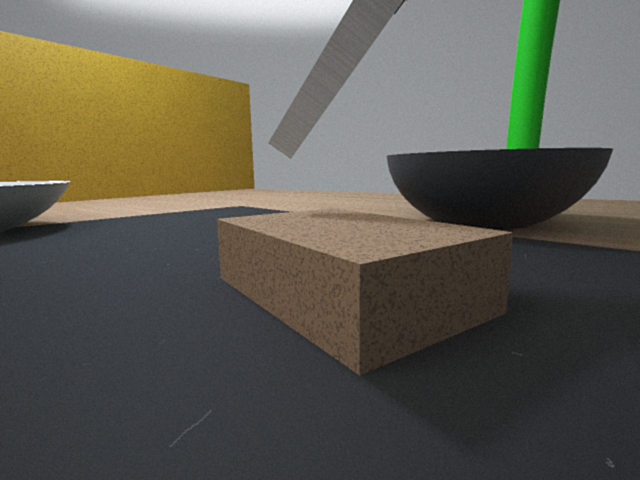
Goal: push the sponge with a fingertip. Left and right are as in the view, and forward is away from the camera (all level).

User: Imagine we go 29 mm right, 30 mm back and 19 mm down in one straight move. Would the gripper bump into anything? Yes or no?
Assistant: No
